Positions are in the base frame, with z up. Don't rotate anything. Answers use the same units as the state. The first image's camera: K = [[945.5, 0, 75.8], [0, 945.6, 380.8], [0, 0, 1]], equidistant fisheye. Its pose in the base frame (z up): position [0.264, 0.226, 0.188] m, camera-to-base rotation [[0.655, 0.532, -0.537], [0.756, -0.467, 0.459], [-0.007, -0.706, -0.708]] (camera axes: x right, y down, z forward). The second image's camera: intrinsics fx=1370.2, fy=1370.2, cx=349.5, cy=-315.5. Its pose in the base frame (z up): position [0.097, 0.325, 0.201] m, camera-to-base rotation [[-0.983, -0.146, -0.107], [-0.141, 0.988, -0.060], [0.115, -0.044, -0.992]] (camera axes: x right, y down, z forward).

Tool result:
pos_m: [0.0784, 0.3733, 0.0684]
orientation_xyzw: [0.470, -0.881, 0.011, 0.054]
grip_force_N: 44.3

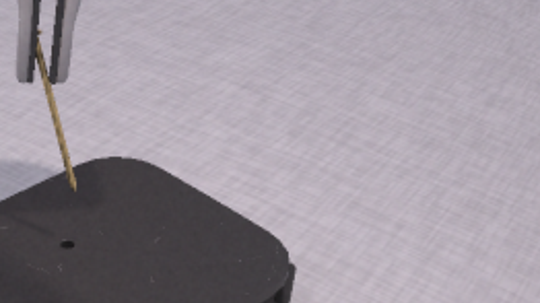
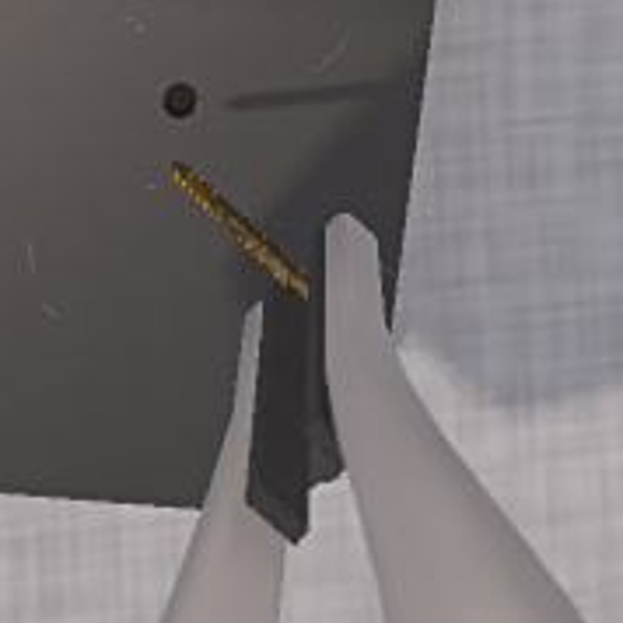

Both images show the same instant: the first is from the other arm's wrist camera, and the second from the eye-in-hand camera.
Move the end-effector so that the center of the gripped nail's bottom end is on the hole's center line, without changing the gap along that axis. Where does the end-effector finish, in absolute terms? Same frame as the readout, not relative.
[0.0782, 0.3705, 0.0684]
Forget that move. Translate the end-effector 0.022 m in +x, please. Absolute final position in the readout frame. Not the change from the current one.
[0.1004, 0.3733, 0.0684]
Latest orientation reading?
[0.470, -0.881, 0.011, 0.054]
